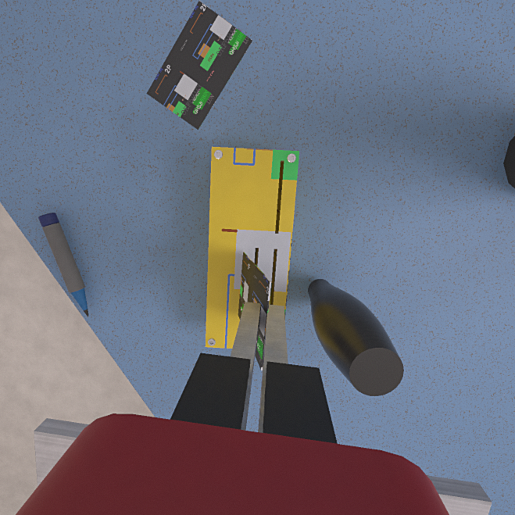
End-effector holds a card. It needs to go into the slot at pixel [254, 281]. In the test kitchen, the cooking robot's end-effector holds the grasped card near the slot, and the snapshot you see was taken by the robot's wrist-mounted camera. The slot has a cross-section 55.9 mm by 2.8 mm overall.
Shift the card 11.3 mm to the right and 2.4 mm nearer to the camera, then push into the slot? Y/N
No. Swing the card's back end 11° to the left, pivoting on its leading end. Then make that move, and push it straight in.
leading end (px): (241, 284)
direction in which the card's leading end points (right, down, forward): [-0.16, -0.21, 0.96]
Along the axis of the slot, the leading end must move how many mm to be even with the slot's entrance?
Unclear at this size: about 0 to 9 mm. A closer look would help.
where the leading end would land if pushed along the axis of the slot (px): (241, 283)
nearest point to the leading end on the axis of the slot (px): (254, 281)
